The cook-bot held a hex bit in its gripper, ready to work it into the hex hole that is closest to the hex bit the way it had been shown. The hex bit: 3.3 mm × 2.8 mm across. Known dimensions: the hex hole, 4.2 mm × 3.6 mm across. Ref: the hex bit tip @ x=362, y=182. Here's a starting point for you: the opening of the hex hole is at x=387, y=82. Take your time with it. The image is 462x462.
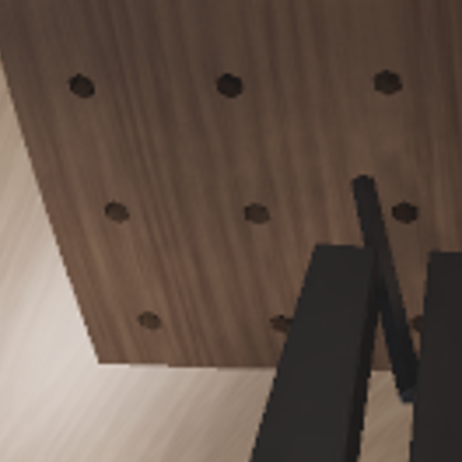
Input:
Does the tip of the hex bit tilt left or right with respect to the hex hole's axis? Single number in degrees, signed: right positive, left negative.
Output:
-17
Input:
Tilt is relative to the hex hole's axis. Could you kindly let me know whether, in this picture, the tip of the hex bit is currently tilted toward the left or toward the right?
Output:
The tip is tilted toward the left.
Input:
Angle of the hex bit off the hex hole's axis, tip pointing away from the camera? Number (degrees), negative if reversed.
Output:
-8
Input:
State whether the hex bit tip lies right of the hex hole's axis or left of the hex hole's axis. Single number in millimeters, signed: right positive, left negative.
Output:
-0.8
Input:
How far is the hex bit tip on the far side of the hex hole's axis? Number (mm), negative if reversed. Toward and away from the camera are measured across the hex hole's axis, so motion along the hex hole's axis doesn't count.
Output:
1.7
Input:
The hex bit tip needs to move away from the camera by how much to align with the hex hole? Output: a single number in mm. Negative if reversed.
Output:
-1.7
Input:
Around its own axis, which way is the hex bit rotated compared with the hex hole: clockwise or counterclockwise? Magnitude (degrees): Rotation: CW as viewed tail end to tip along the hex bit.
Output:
Unclear from this view: somewhere between 17 deg clockwise and 22 deg counterclockwise. A closer look or another angle would help.
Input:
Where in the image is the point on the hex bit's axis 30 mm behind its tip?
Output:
x=412, y=395
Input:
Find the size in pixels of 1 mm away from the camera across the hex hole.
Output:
6.4
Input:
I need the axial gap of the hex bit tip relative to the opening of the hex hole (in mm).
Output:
19.1 mm
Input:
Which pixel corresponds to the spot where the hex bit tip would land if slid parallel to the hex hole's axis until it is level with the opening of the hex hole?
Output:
x=379, y=92
